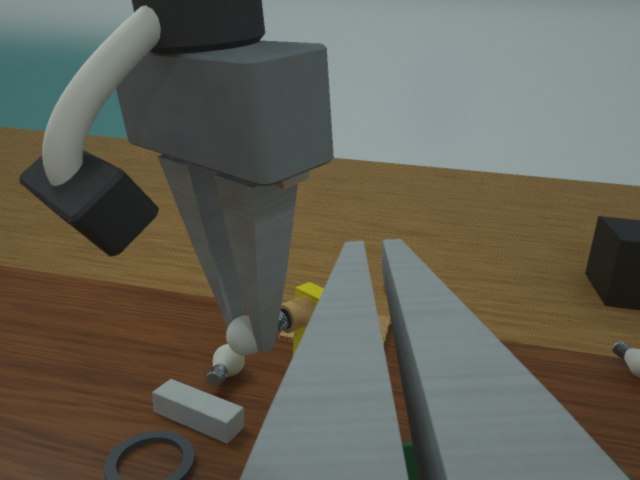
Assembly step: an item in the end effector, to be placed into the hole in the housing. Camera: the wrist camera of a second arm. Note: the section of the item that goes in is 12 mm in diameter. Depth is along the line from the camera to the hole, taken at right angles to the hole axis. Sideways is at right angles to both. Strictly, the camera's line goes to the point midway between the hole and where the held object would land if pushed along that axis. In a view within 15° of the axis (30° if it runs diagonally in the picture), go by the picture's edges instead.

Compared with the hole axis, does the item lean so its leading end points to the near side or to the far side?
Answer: near side

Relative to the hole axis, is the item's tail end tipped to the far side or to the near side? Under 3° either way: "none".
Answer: far side

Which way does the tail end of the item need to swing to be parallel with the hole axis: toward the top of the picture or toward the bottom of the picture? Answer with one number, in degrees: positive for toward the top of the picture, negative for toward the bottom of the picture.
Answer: 1

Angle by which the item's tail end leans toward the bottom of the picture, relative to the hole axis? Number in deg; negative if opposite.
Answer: 1
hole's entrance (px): (284, 319)
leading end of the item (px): (282, 319)
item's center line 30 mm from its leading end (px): (240, 337)
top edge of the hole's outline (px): (280, 308)
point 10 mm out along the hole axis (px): (272, 324)
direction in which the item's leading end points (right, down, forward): [0.75, -0.25, 0.61]
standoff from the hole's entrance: 2.0 mm
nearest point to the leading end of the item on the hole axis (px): (282, 320)
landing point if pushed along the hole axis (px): (284, 318)
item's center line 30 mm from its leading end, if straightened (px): (242, 335)
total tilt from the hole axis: 6°
